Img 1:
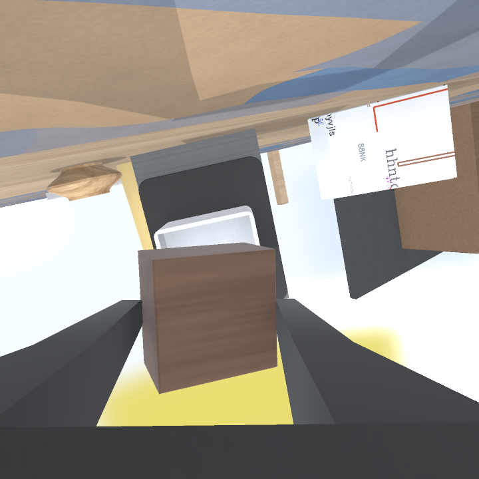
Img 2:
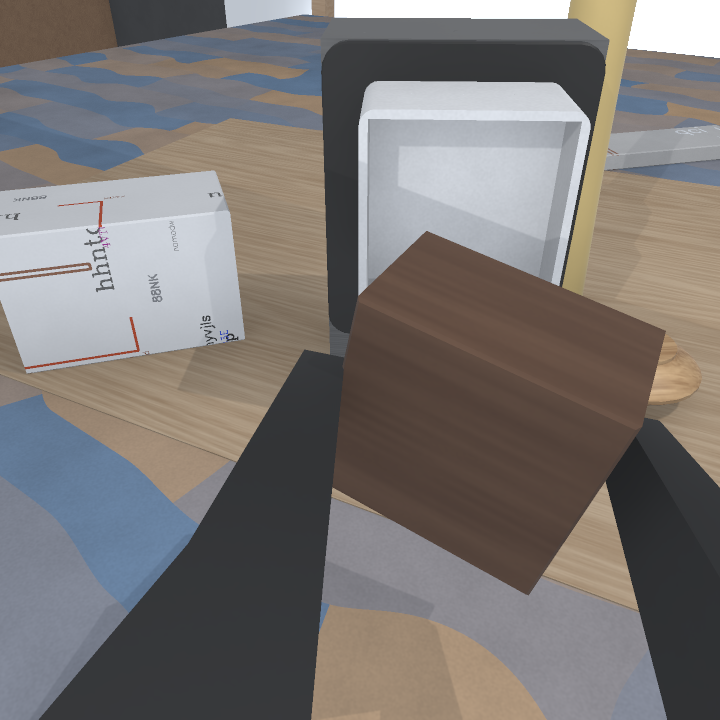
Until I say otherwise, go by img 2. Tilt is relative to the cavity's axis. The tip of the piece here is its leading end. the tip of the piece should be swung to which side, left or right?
left
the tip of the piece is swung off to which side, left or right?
right
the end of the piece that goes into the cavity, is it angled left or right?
right
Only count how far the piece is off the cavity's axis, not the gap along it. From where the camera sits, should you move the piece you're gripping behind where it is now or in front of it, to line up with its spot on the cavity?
In front
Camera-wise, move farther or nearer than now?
Nearer
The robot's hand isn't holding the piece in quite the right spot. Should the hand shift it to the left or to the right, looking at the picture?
It should shift it to the left.
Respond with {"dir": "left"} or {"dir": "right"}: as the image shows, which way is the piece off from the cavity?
{"dir": "right"}
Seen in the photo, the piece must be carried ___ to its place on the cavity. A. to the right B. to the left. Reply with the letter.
B
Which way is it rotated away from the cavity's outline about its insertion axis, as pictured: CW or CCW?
CW
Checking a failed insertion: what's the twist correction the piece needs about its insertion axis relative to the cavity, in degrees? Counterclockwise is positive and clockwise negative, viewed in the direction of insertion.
12°
